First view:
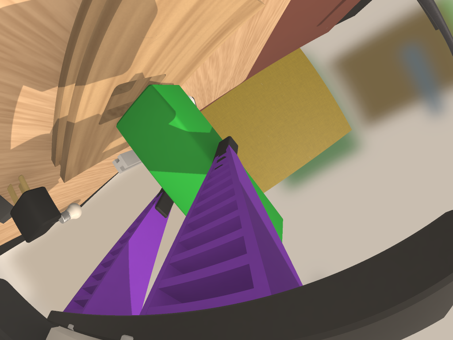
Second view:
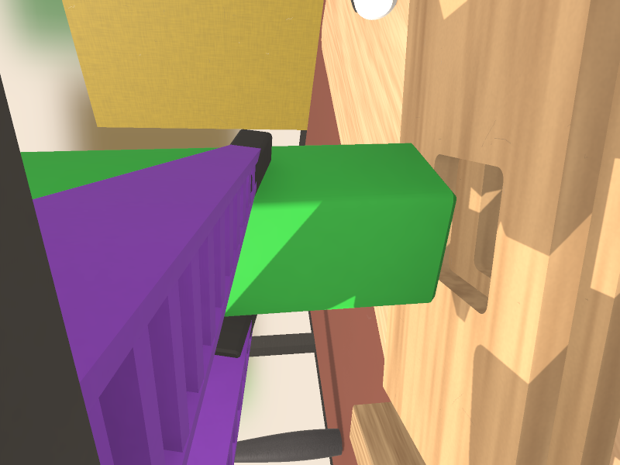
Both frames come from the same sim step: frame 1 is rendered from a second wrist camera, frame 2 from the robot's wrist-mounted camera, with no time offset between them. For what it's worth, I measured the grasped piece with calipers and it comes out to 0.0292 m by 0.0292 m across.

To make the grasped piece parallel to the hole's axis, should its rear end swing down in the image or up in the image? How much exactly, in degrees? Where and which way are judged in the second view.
1 degree up

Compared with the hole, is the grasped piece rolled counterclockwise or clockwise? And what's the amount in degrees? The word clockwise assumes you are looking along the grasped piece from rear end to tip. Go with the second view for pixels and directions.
17 degrees clockwise

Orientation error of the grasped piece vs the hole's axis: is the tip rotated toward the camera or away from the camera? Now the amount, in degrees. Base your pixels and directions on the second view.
3 degrees toward

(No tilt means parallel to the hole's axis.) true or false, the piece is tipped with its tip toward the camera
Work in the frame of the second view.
true

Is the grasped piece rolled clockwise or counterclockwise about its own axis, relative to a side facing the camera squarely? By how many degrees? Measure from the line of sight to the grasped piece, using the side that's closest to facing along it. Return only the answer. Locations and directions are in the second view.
32 degrees clockwise

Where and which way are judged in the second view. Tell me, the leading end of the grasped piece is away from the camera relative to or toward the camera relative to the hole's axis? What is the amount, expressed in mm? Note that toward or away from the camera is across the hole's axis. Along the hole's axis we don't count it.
7 mm away

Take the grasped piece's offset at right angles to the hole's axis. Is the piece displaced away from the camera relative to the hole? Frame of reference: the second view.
Yes

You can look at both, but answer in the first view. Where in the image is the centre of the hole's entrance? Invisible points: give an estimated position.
(131, 98)

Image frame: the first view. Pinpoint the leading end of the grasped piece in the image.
(147, 102)

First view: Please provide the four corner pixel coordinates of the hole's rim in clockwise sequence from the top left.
(116, 85), (167, 73), (141, 108), (97, 126)

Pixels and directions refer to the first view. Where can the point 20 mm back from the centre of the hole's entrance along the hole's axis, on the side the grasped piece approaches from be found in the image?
(152, 131)

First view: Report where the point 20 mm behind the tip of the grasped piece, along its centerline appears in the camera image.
(170, 132)

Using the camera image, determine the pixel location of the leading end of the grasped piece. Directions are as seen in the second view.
(424, 220)

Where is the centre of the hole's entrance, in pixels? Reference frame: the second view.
(458, 227)

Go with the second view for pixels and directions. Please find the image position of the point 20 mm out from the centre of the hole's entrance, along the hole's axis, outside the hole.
(374, 229)

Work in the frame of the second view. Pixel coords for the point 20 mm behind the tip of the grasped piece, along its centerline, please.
(343, 223)

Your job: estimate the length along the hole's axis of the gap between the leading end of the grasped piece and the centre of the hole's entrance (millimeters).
5

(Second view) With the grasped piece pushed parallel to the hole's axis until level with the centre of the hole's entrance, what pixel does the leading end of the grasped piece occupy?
(443, 219)

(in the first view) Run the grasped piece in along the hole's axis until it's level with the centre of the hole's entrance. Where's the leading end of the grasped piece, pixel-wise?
(142, 95)
